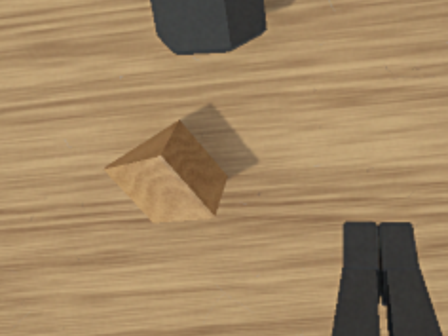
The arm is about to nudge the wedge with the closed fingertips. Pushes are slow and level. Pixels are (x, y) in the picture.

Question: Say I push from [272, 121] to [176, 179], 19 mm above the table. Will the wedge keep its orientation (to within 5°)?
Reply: Yes.
